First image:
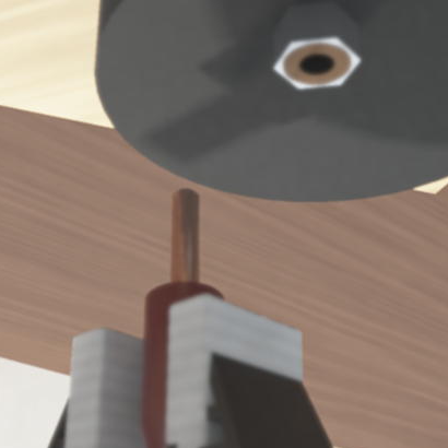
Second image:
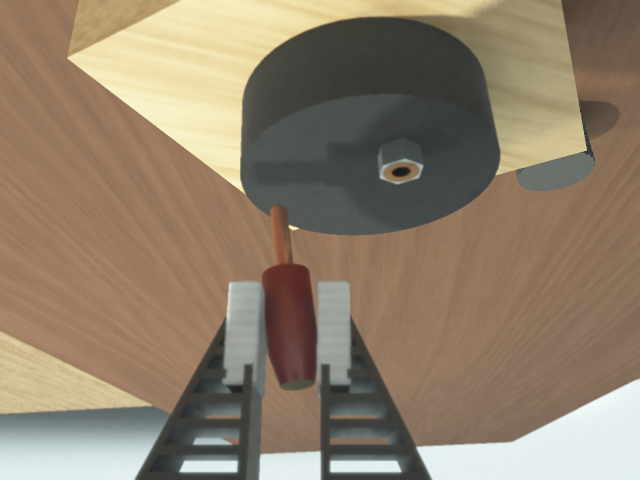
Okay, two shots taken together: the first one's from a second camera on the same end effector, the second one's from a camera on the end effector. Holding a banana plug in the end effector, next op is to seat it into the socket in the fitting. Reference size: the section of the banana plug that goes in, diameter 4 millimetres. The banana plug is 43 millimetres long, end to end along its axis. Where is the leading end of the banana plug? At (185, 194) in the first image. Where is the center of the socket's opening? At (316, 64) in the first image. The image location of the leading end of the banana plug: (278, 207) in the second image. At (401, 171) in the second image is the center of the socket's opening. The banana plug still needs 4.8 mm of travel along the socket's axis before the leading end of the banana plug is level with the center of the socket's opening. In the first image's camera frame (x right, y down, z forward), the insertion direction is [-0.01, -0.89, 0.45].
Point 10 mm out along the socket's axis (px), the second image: (405, 209)
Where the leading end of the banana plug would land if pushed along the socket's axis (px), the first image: (186, 165)
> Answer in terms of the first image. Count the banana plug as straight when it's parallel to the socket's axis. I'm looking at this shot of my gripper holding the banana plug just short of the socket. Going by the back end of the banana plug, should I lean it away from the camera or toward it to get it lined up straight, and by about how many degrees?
Away from the camera, 7°
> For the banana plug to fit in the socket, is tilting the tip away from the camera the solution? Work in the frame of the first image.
No
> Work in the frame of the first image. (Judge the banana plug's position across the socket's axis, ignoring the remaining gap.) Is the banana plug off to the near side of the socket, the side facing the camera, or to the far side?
far
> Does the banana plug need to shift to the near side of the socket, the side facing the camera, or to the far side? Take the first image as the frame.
near
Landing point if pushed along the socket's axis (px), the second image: (278, 190)
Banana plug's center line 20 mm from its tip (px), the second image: (286, 283)
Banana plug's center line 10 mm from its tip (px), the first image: (185, 252)
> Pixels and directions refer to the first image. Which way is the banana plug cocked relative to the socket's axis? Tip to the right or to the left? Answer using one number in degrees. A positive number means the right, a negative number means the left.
-1
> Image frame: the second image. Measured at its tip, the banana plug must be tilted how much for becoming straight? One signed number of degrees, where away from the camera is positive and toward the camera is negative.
-4°
